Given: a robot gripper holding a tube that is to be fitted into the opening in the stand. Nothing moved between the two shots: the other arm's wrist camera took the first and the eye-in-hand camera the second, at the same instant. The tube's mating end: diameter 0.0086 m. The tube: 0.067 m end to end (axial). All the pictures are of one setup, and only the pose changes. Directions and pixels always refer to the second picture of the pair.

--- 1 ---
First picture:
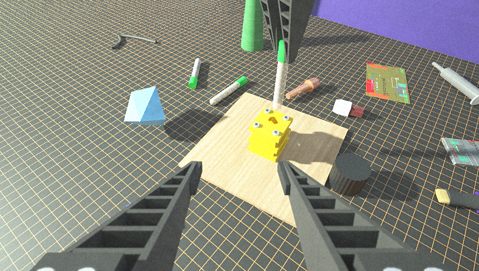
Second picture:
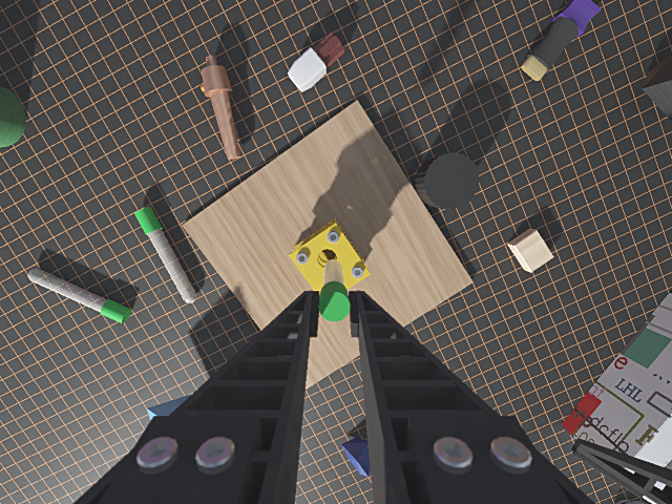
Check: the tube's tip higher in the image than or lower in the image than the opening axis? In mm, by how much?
Lower, 1 mm
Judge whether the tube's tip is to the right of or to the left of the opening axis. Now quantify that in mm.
Right, 3 mm
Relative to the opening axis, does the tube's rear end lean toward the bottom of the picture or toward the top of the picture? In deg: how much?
0°
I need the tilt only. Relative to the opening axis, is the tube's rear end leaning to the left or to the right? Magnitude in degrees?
0°
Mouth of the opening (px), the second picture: [327, 258]

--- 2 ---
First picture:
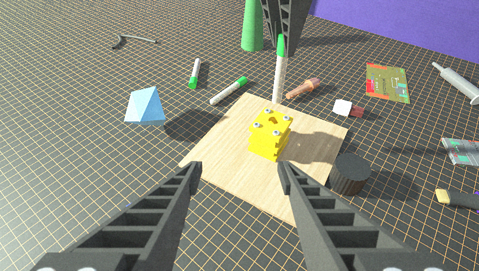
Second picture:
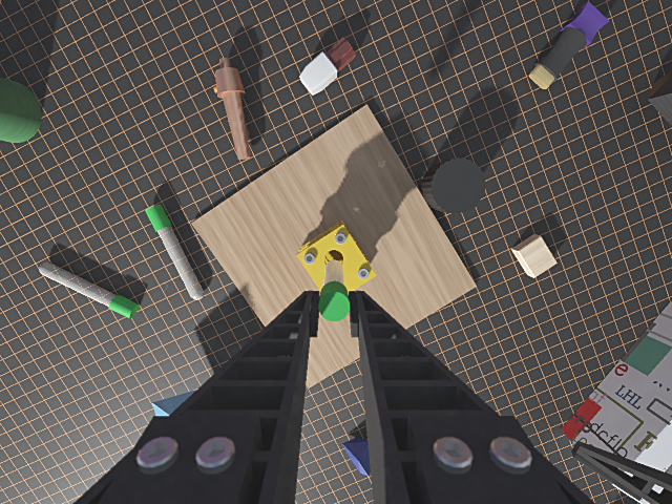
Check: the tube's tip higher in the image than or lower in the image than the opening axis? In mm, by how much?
0 mm
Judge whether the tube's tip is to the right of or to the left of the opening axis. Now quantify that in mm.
0 mm
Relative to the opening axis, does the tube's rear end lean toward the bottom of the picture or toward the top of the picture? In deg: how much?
0°
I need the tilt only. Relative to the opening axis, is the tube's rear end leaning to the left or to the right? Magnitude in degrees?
0°
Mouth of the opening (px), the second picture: [333, 259]

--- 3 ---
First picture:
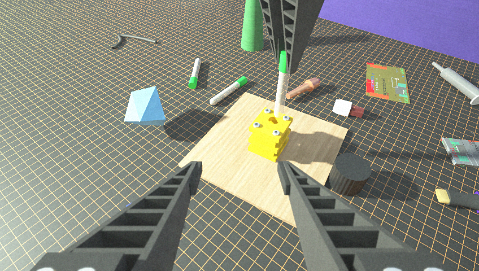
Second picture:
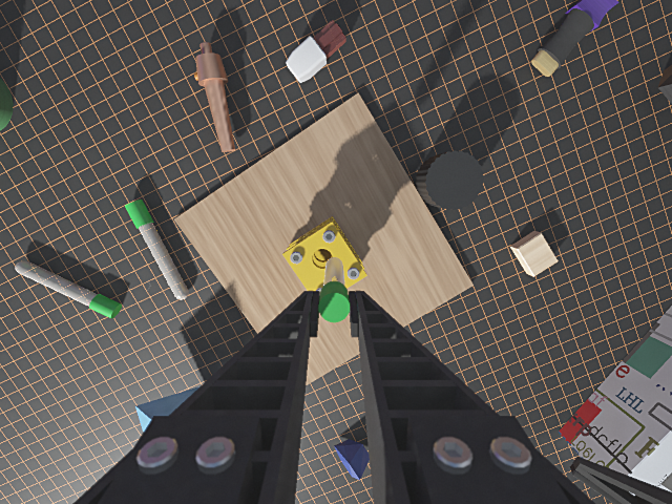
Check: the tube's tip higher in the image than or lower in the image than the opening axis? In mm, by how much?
Lower, 1 mm
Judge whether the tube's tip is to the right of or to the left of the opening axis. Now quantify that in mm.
Right, 6 mm
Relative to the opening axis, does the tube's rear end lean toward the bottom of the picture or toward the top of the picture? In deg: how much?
0°
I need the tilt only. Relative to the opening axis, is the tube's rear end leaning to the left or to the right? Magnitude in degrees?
0°
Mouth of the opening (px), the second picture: [322, 258]

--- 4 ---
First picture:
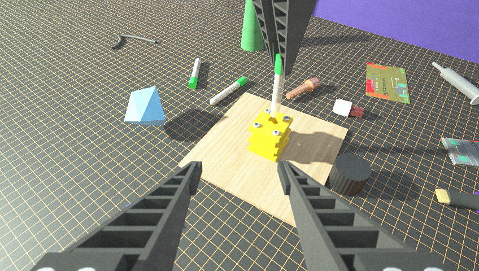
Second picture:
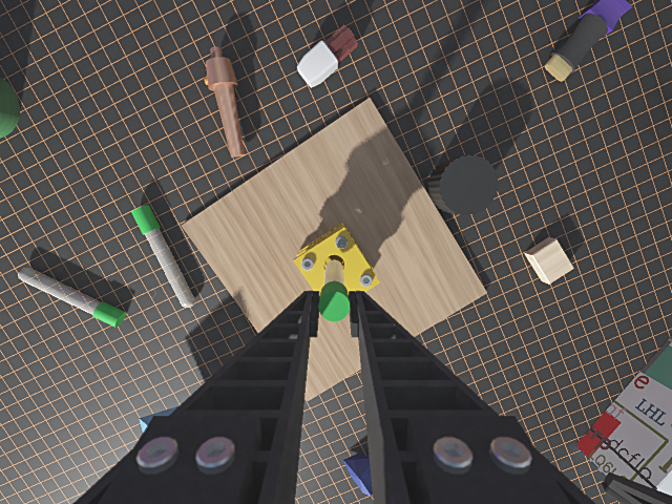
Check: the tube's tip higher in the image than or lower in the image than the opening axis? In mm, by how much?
0 mm
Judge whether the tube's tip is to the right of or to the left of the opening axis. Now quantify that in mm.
0 mm
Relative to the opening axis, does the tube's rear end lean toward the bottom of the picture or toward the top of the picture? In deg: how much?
0°
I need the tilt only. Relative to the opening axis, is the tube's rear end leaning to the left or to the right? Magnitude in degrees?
0°
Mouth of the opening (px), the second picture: [334, 265]

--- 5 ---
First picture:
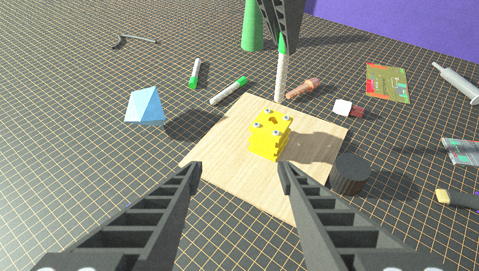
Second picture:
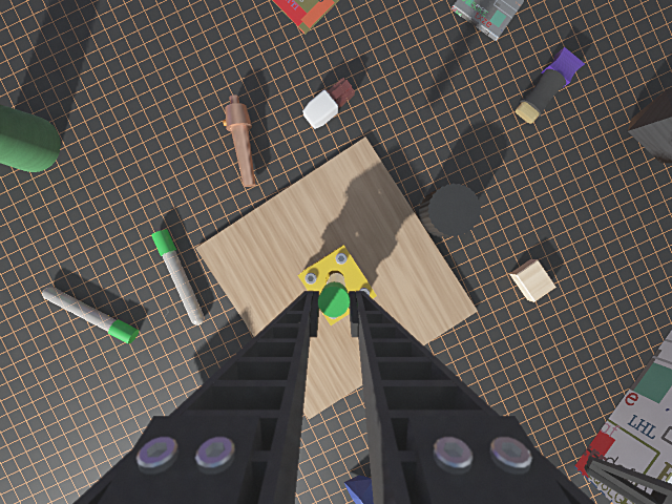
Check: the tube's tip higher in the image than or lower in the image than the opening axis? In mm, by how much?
Higher, 2 mm
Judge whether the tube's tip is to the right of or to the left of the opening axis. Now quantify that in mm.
Right, 1 mm
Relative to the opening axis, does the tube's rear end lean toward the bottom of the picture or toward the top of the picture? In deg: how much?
0°
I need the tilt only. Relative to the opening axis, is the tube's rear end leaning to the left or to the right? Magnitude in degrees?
Left, 1°
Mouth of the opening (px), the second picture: [334, 279]

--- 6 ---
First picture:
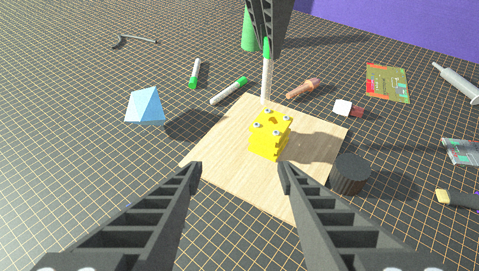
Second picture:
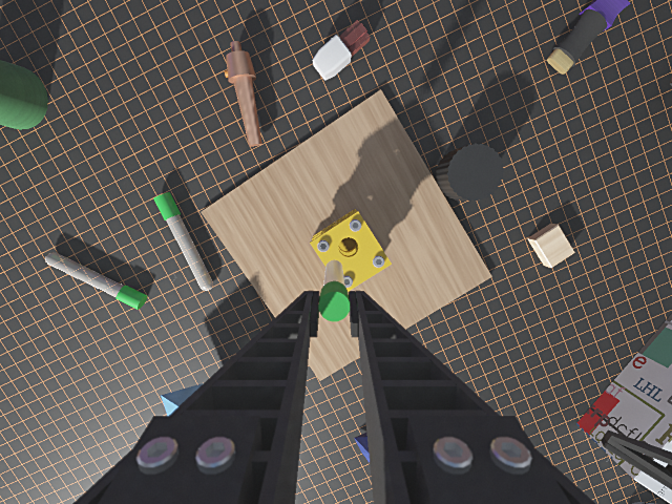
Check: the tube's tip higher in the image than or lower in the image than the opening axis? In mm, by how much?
Lower, 8 mm
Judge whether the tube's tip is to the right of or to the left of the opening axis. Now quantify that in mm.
Left, 8 mm
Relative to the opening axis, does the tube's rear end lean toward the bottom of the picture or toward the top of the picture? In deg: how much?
0°
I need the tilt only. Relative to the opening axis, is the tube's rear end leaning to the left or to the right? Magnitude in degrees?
0°
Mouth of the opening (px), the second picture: [348, 247]
